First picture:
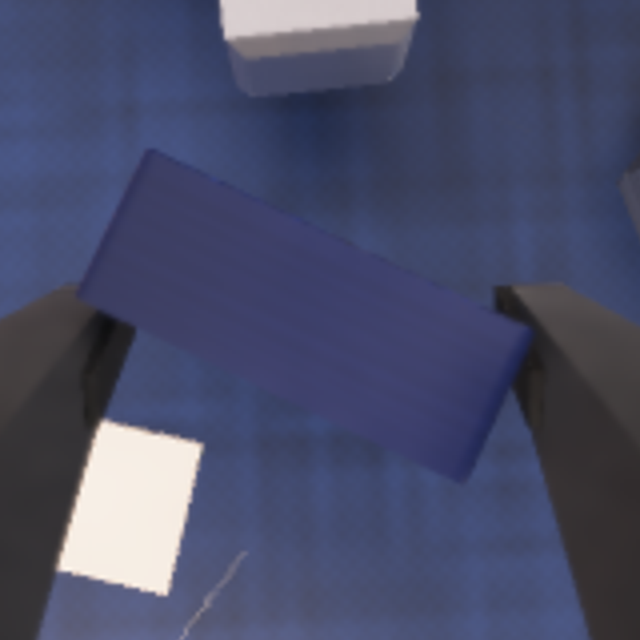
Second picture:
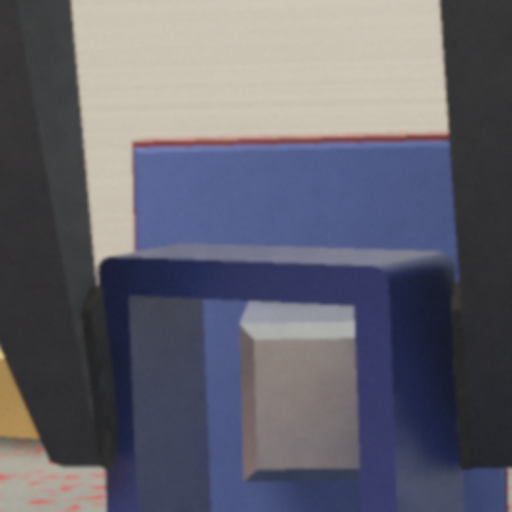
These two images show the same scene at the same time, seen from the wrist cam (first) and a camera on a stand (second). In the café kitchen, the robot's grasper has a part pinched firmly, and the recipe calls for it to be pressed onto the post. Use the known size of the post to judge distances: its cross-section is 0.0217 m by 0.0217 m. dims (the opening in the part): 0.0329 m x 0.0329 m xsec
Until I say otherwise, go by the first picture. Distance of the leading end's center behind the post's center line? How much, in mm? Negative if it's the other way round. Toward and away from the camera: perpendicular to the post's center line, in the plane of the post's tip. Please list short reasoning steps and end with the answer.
Leading end at x=336, y=250, post at x=322, y=71
Gap along the axis ≈ 21.8 mm
Pushed straight on, it lands at x=316, y=69
Its miss has a component of 2.9 px toward the viewer
Scale that way ≈ 2.21 px/mm
Offset = 2.9 / 2.21 = 1.3 mm
Answer: -1.3

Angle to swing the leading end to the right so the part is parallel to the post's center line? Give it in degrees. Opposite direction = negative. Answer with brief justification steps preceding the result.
Leading end at x=336, y=250
10 mm back along its center line: x=299, y=328
If it were straight, that would be at x=346, y=335
The difference has a component of 45.2 px to the left
At about 8.59 px/mm, that's 45.2 / 8.59 = 5.3 mm
Its tail end leans asin(5.3 / 10) = 32° that way, so its leading end points to the right
Answer: -32

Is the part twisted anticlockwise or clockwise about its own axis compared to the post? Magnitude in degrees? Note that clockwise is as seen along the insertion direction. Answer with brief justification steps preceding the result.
Across its leading end, its midline runs from x=173, y=172 to x=502, y=329
Matched to the post, that would run from x=173, y=172 to x=502, y=329
So it's rolled about 0°
Answer: 0 degrees
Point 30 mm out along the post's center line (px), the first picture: x=350, y=320
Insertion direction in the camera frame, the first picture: [-0.11, -0.99, 0.13]
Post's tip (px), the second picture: x=320, y=403
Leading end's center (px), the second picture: x=313, y=414
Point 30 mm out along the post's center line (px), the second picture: x=319, y=433
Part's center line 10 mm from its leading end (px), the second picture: x=270, y=427
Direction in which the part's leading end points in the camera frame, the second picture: [0.59, -0.04, 0.81]
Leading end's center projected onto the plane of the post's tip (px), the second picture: x=314, y=393

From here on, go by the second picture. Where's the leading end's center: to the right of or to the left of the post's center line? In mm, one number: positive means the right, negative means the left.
-0.8

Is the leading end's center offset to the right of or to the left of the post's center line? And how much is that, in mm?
Left, 0.8 mm

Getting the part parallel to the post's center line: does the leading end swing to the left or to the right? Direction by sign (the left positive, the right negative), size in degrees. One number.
32

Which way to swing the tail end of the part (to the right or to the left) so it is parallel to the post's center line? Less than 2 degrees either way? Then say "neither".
Right
